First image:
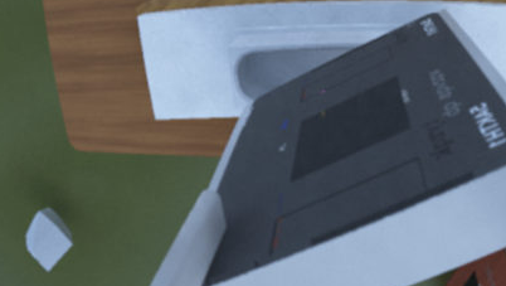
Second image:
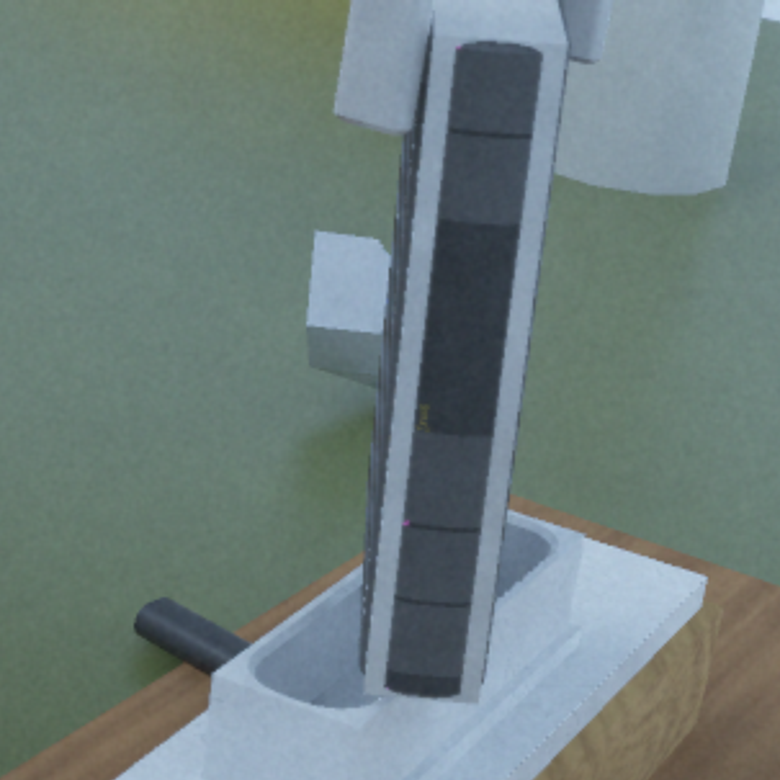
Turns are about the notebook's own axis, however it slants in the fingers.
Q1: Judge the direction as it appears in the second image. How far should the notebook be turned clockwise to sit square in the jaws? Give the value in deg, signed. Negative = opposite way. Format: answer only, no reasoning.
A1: 25.9

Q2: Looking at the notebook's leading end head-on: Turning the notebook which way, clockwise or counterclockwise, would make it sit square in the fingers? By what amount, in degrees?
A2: Counterclockwise, 25.9°

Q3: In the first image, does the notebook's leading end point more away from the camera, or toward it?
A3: Away
